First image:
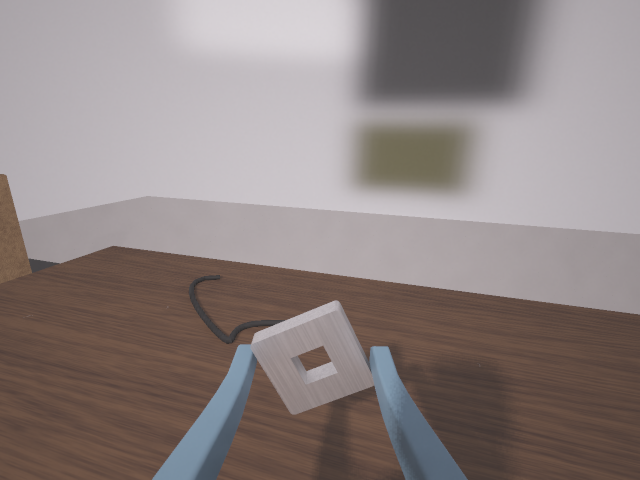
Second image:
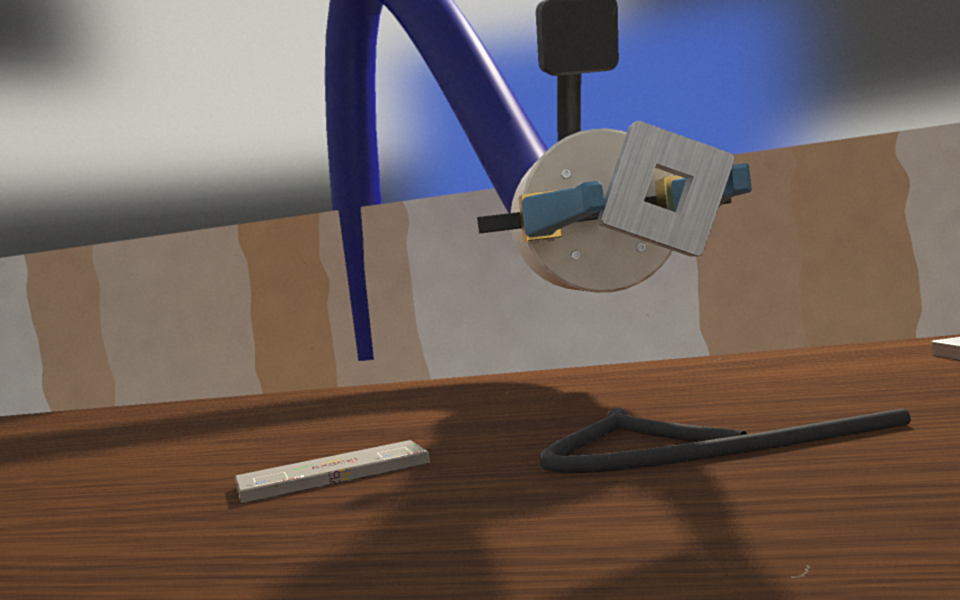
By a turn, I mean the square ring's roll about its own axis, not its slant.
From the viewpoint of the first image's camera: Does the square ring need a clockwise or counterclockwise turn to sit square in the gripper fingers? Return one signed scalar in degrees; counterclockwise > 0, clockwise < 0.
-26
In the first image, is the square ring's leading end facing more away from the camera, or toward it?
away
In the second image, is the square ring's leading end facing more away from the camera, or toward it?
toward
